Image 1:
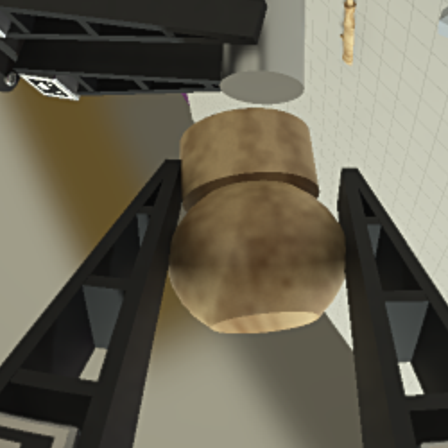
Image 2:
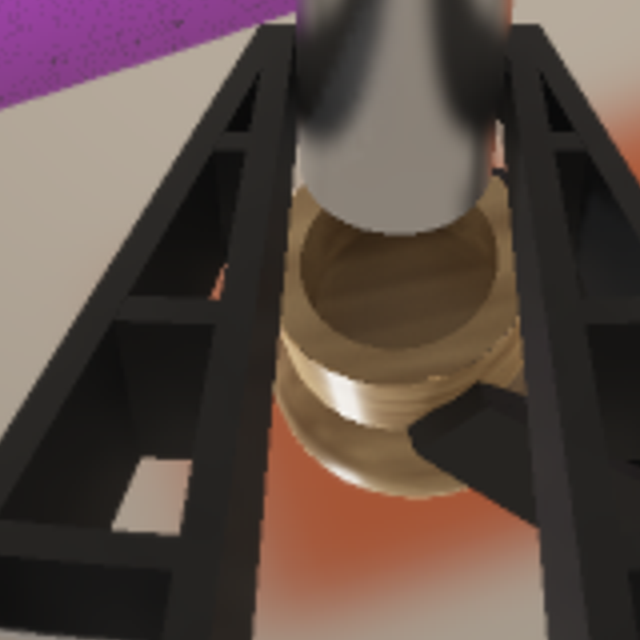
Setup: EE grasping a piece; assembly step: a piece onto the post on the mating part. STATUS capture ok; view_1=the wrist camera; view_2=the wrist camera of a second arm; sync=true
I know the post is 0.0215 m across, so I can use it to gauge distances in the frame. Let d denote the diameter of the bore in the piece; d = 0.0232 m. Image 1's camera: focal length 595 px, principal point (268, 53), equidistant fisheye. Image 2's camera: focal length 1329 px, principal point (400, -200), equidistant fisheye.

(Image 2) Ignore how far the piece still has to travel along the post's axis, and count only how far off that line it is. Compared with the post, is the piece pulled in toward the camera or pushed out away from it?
Pulled in

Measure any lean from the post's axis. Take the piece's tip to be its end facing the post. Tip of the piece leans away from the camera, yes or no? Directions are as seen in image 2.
No

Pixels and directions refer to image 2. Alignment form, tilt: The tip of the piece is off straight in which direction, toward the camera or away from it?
The tip is off straight by 11° toward the camera.

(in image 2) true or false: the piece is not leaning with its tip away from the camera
true

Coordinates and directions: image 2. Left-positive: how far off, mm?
-0.9 mm

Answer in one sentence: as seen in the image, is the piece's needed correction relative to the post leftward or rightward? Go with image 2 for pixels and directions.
Its needed correction is leftward.

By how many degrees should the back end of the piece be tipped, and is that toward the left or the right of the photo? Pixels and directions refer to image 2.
6°, toward the left.

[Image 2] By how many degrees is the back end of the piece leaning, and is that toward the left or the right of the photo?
6°, toward the right.

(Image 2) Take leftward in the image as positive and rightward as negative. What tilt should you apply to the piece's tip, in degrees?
-6°
